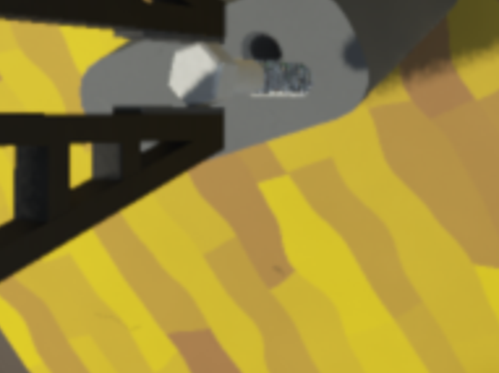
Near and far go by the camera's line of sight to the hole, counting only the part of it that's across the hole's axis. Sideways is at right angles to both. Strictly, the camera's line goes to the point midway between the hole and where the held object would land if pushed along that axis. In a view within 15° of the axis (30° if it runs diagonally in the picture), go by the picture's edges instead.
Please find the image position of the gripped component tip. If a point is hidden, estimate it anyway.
(299, 79)
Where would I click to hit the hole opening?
(262, 53)
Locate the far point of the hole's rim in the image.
(251, 63)
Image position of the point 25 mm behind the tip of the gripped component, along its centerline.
(202, 74)
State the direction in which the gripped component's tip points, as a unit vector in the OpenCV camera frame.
[0.55, 0.02, 0.83]
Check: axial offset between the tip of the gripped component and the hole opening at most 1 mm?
No
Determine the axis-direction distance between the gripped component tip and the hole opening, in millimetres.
10.4 mm
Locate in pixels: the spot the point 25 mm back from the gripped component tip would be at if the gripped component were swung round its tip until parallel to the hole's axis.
(216, 153)
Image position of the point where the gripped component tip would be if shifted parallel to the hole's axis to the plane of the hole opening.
(328, 54)
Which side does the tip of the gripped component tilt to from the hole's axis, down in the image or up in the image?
Down
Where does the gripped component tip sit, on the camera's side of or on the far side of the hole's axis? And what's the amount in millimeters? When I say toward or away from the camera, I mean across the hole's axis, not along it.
Camera's side, 9.7 mm
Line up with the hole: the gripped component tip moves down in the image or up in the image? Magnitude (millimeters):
Up, 6.8 mm
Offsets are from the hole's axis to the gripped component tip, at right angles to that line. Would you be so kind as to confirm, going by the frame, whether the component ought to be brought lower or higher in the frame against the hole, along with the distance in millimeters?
Higher, 6.8 mm
